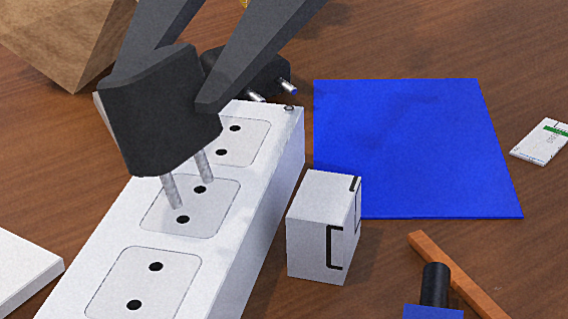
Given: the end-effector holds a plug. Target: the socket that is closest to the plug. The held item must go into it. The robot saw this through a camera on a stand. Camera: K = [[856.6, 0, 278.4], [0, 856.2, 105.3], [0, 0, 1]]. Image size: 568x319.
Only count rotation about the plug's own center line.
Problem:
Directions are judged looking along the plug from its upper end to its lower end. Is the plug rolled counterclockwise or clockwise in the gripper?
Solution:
Clockwise

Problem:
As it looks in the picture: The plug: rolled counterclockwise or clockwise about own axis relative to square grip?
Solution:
Clockwise

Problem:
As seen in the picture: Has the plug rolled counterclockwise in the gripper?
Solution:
No

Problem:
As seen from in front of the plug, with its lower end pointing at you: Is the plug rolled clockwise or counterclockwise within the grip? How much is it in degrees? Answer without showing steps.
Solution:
18° counterclockwise
